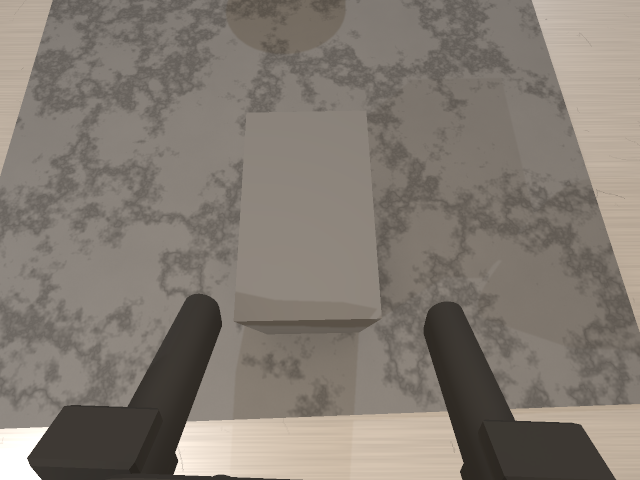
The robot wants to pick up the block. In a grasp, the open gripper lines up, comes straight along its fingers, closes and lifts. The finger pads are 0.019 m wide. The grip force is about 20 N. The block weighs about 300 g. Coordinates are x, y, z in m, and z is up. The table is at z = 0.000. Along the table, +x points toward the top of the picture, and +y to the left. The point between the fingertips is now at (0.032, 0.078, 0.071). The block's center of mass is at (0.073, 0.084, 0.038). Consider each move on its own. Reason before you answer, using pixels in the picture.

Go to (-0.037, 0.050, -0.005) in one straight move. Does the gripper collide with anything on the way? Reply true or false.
Path of the gripper's tip: (322, 316) to (378, 470)
Height above the table: 0.071 m to -0.005 m
After 0.091 m, a finger hits the table at (285, 463).
Answer: true

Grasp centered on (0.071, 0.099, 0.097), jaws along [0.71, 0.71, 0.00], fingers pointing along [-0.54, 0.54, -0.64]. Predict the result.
Open fingertips: (189, 117) and (340, 259)
Their height above the table: 0.097 m
Way in: clear.
Between the pads: nothing. They close 0.018 m to the side of it.
Answer: The fingers miss it, and close on air.
